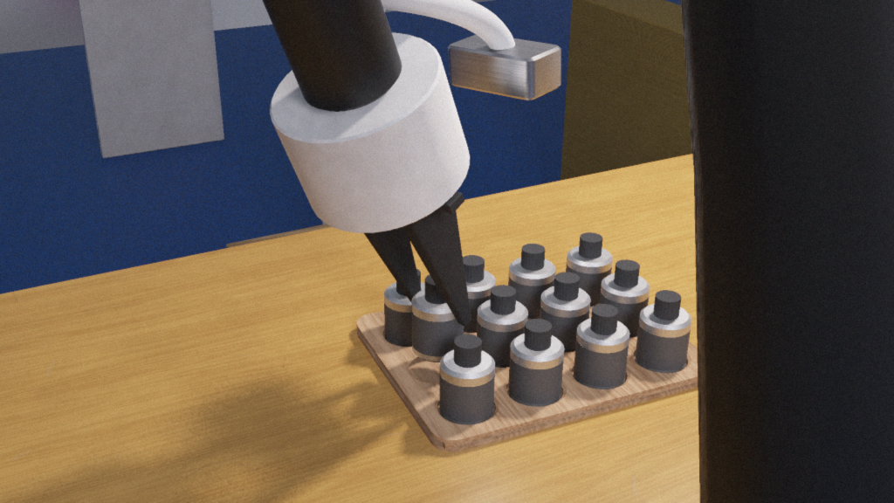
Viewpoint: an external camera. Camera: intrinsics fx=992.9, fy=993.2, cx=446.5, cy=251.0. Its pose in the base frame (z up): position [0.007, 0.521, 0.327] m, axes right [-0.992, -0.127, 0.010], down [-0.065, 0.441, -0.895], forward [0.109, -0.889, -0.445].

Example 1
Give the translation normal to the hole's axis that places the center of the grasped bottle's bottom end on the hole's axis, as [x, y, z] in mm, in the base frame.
[0.9, 0.5, 0.0]
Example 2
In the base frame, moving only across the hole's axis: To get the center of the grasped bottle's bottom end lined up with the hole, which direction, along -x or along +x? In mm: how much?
0.9 mm +x
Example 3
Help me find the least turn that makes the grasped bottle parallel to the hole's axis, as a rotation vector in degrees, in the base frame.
[0, 0, 0]
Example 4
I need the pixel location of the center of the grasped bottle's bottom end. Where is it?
(437, 350)
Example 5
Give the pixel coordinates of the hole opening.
(435, 366)
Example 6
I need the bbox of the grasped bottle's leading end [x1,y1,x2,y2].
[415, 338, 459, 362]
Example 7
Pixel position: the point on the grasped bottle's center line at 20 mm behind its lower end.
(437, 320)
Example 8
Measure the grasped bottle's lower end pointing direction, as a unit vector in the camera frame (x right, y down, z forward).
[-0.01, 0.90, 0.45]
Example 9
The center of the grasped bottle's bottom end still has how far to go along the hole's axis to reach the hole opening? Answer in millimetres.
10.8 mm
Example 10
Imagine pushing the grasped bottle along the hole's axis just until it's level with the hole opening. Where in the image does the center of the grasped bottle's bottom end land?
(437, 366)
